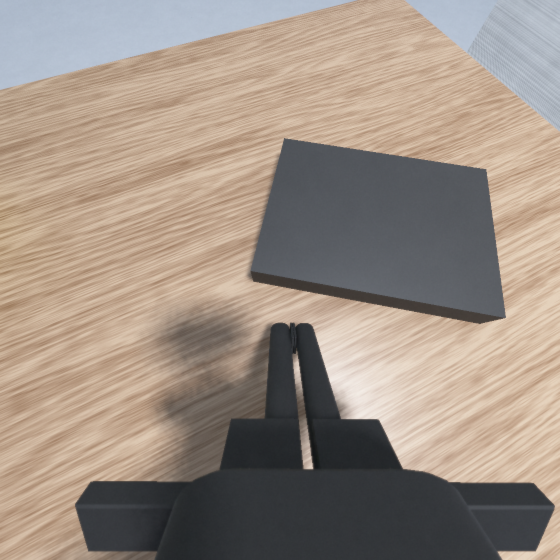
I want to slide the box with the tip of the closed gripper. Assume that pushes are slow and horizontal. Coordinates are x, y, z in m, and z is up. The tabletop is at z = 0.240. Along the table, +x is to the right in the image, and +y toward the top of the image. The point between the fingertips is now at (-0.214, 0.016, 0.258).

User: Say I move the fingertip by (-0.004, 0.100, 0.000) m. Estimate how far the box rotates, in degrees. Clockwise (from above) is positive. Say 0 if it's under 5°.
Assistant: 31

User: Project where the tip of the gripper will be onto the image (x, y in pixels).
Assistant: (284, 204)

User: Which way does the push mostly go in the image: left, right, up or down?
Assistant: up

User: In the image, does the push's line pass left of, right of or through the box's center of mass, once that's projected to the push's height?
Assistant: Left of it

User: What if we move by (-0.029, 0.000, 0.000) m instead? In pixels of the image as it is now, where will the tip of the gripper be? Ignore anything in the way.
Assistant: (248, 330)
